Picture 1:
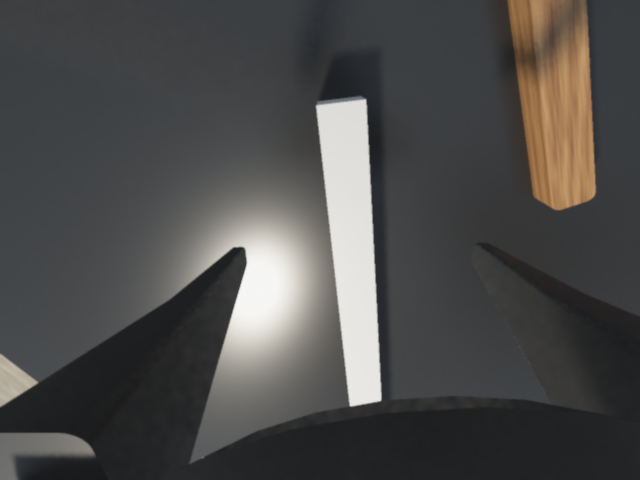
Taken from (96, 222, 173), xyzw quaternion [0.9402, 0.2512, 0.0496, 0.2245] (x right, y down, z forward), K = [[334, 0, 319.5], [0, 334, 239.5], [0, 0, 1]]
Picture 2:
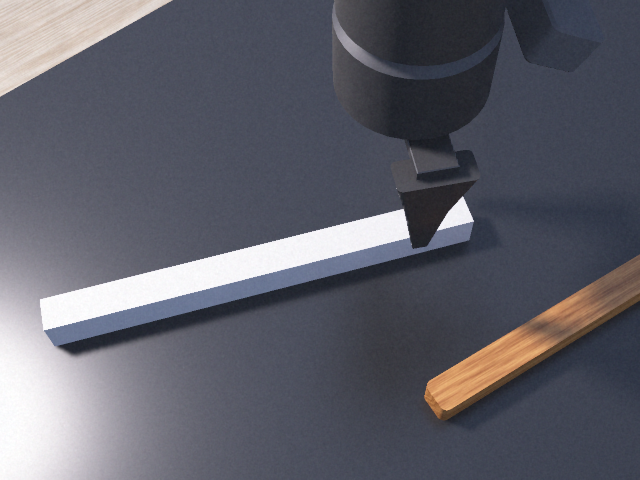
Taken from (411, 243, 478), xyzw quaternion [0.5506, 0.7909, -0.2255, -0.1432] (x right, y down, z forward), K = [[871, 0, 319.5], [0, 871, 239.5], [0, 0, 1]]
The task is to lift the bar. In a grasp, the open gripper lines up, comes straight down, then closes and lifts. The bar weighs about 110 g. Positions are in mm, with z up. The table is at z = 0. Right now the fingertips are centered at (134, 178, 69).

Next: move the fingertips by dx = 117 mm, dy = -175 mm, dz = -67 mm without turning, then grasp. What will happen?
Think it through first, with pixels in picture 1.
Open fingertips: (307, 440) and (406, 440)
Their height above the table: 2 mm
Way in: clear.
The fingers overlap it by 20 mm from their tips.
Width at the pads: 20 mm
Once gripped, the pads press on it head-on.
Weight: about 110 g
Center of mass: (358, 328), 126 mm horizontally from the middle of where it's gripped
The pads can hold that.
Answer: It's held firmly, and lifts cleanly.

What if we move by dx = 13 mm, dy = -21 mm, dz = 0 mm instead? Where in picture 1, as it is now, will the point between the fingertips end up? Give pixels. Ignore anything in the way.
(356, 309)

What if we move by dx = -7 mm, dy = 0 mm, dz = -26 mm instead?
(340, 216)

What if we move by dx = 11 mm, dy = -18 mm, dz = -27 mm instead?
(352, 265)
